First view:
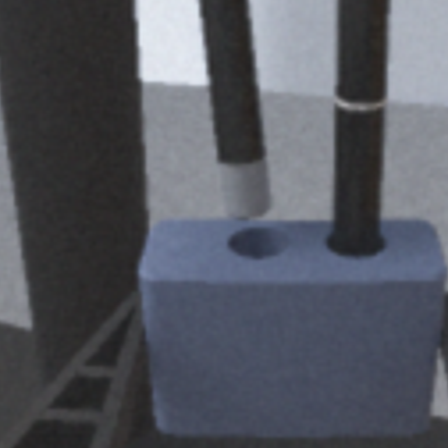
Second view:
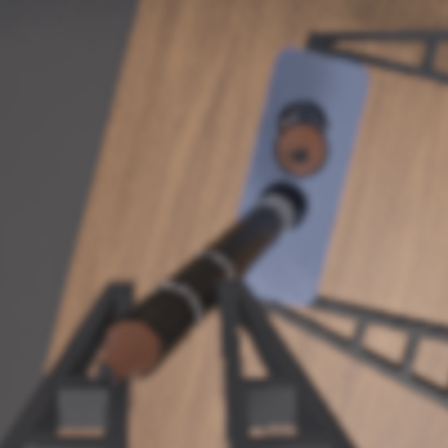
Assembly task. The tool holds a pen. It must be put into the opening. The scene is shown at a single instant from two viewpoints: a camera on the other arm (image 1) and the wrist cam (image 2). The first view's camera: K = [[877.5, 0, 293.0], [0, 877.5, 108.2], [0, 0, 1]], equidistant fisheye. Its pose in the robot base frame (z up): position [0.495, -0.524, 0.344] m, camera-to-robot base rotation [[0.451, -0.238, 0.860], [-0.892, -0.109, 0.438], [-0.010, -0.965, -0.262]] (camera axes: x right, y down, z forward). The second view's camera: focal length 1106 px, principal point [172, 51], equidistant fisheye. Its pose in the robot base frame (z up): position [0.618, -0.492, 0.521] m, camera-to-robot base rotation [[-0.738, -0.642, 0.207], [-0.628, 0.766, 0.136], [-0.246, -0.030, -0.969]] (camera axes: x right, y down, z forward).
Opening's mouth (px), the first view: [258, 242]
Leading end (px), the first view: [248, 212]
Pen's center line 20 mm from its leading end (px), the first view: [236, 110]
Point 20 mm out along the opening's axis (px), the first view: [256, 147]
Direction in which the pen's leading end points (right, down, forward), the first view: [0.10, 0.97, 0.24]
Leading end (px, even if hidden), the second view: [273, 215]
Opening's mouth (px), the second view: [282, 205]
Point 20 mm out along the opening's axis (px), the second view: [280, 218]
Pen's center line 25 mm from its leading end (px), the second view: [248, 239]
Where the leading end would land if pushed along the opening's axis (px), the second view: [274, 211]
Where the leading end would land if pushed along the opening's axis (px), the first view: [249, 238]
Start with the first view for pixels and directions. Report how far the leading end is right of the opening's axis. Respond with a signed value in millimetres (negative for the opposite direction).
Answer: -1.7
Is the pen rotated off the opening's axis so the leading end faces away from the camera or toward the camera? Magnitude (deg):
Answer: 9° toward
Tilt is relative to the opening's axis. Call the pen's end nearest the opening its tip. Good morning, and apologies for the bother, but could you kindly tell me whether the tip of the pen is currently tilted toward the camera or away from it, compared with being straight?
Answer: Toward
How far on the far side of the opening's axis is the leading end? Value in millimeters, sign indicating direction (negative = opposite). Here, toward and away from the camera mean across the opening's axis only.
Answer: 1.6
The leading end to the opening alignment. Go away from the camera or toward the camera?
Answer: Toward
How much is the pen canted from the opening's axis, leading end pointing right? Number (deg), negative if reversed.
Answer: 5
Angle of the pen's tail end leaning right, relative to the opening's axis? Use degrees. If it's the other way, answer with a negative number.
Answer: -5
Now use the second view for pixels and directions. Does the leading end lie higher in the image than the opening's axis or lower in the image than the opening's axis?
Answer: Lower
